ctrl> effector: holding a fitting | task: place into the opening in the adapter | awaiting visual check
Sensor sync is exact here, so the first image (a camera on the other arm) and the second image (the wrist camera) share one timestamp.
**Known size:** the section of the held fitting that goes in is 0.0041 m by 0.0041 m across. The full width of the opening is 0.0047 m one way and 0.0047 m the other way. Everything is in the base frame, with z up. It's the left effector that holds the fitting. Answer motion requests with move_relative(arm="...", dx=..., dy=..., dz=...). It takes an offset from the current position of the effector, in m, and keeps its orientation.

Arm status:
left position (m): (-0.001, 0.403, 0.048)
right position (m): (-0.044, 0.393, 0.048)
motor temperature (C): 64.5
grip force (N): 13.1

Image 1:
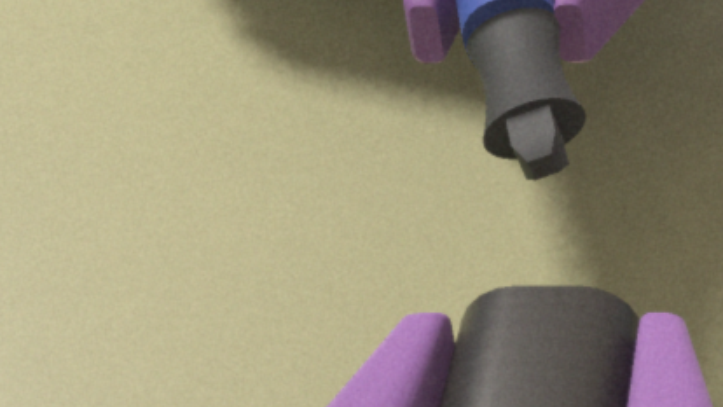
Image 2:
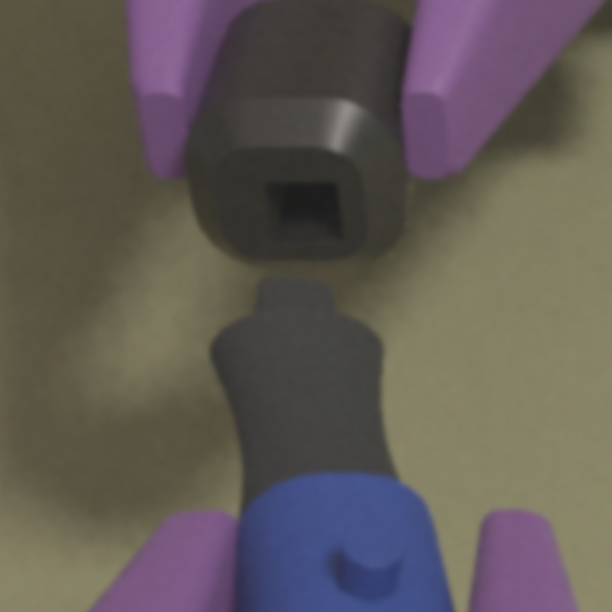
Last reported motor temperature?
64.5 C
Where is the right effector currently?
(-0.044, 0.393, 0.048)
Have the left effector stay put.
move_relative(arm="left", dx=0.000, dy=0.000, dz=0.000)
